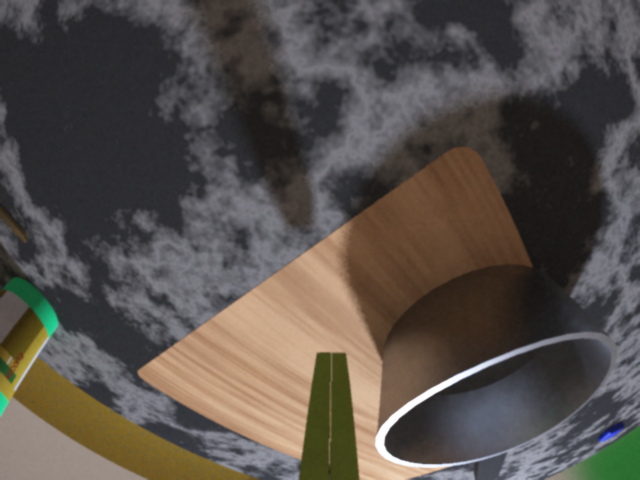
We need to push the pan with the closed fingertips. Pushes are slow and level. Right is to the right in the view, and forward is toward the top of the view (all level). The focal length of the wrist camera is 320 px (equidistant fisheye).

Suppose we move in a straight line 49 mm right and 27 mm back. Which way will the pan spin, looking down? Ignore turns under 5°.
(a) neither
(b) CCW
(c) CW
a
